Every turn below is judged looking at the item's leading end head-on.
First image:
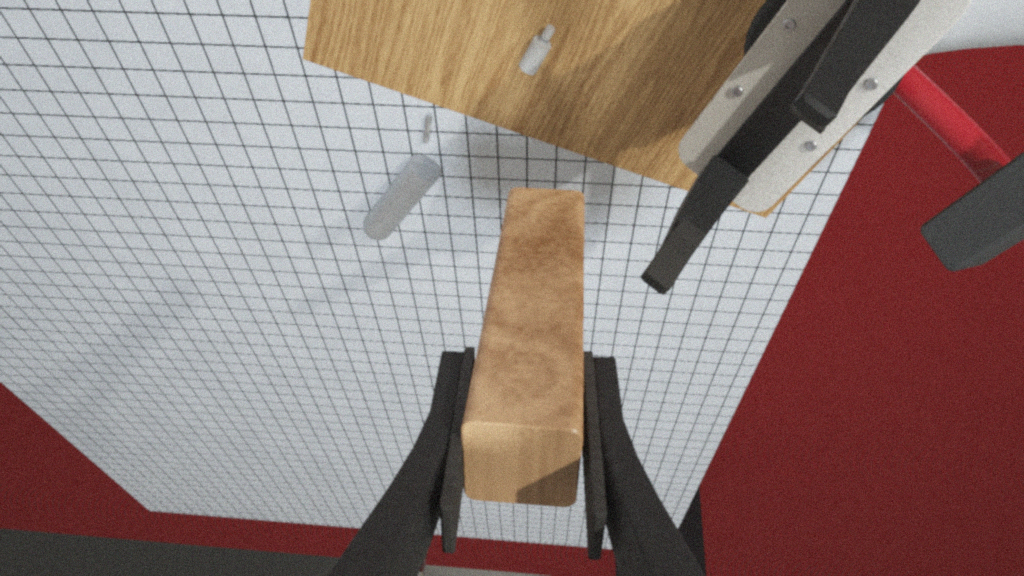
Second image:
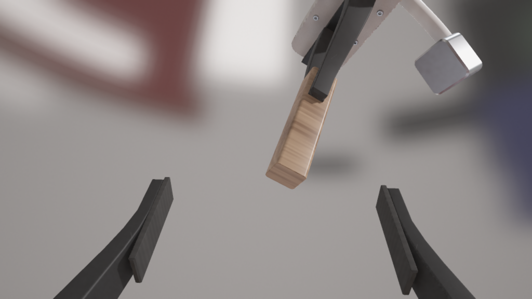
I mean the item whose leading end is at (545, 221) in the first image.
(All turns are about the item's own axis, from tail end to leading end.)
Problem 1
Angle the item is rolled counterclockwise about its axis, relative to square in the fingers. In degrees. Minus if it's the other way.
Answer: 0

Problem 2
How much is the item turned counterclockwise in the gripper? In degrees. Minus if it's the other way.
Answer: 0
